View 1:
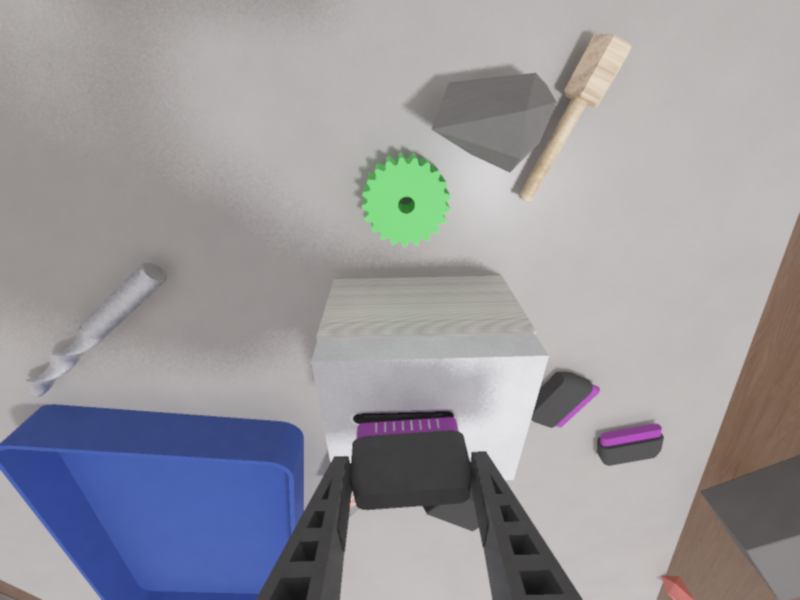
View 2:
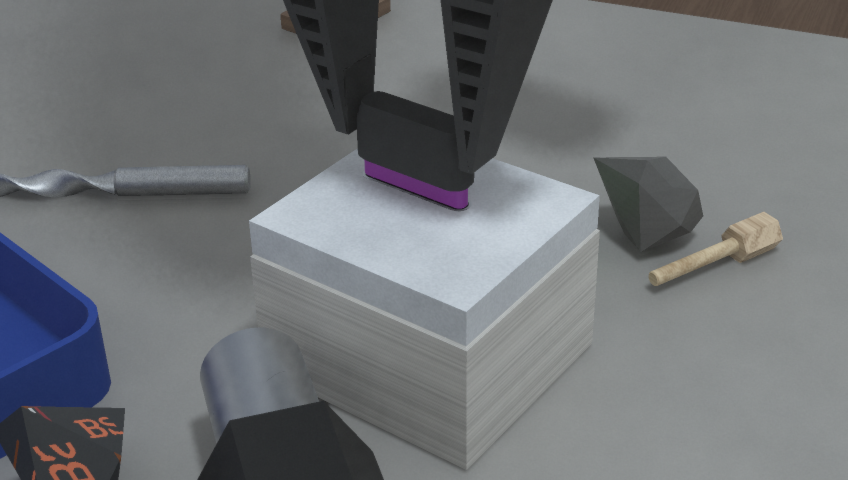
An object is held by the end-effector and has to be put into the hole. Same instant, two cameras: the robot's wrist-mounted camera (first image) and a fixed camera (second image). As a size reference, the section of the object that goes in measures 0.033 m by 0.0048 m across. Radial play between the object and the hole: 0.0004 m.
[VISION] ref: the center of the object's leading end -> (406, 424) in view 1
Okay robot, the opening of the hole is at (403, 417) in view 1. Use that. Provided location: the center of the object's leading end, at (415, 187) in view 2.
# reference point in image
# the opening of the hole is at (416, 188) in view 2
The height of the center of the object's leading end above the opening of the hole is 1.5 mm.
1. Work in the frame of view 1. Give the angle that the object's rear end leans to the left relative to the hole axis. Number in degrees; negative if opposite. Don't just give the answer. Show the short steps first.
Leading end at (406, 424)
20 mm back along its center line: (411, 484)
If it were straight, that would be at (409, 483)
The difference has a component of 1.8 px to the right
At about 3.56 px/mm, that's 1.8 / 3.56 = 0.5 mm
Its rear end leans asin(0.5 / 20) = 1° that way, so its leading end points to the left
Answer: -1
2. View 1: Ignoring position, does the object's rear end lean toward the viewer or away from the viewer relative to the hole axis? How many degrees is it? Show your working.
Leading end at (406, 424)
20 mm back along its center line: (411, 484)
If it were straight, that would be at (409, 483)
The difference has a component of 1.1 px away from the viewer
At about 2.03 px/mm, that's 1.1 / 2.03 = 0.5 mm
Its rear end leans asin(0.5 / 20) = 1° that way, so its leading end points toward the viewer
Answer: Away, 1°
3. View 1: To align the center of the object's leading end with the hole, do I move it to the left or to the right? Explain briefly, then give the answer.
Leading end at (406, 424), hole at (403, 417)
Gap along the axis ≈ 1.5 mm
Pushed straight in, it lands at (406, 420)
Its miss has a component of 3.0 px to the right
Scale that way ≈ 3.0 px/mm
Offset = 3.0 / 3.0 = 1.0 mm
Answer: Left
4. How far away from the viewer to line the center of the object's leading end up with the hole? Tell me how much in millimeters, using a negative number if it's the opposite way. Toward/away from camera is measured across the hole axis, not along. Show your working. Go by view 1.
View 1: leading end at (406, 424), hole at (403, 417)
View 2: leading end at (415, 187), hole at (416, 188)
Let g be the gap along the axis, d the offset away from view 1's camera, and s the offset to the right in view 1
s ≈ 1.0 mm
In view 1 it looks 2.2 mm out along the axis: 0.77 g + 0.64 d = 2.2
In view 2 it looks 0.2 mm out along the axis: 0.85 g - 0.43 d - 0.31 s = 0.2
Solving: g = 1.5 mm, d = 1.7 mm
Answer: -1.7
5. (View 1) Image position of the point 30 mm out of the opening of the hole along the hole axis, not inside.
(407, 513)
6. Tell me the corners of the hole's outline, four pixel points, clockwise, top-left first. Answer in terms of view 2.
(362, 174), (374, 166), (471, 202), (460, 211)
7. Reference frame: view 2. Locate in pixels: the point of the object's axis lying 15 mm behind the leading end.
(414, 140)
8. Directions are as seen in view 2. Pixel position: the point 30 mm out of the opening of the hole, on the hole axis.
(413, 90)
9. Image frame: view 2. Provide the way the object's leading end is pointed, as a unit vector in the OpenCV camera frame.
[0.01, 0.81, 0.59]
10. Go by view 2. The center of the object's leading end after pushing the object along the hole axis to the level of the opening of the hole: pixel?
(415, 192)
